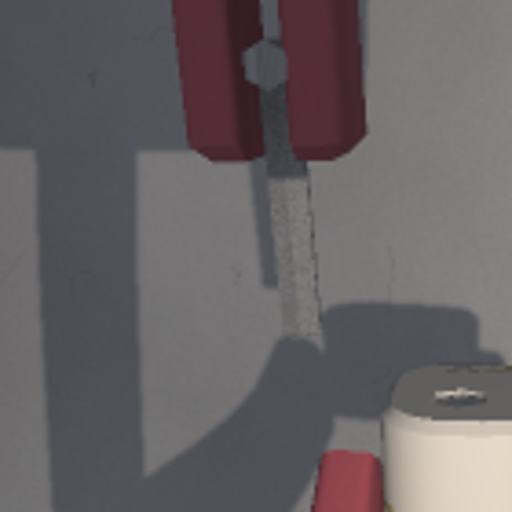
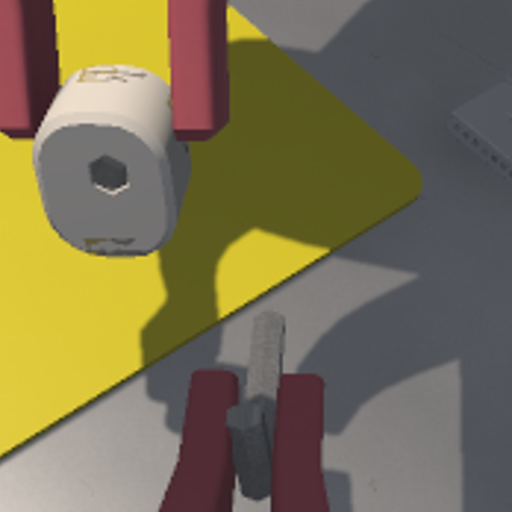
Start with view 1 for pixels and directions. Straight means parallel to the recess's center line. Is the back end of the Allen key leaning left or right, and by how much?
Left, 2°
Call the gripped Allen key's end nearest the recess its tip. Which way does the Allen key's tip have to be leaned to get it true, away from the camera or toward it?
Away
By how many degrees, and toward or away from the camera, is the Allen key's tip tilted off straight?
2 degrees, toward the camera.
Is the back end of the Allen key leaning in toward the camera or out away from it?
away
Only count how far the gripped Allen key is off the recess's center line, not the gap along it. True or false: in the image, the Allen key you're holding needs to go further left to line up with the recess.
False
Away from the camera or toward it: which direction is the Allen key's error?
Away from the camera.
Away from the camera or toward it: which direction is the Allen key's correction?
Toward the camera.
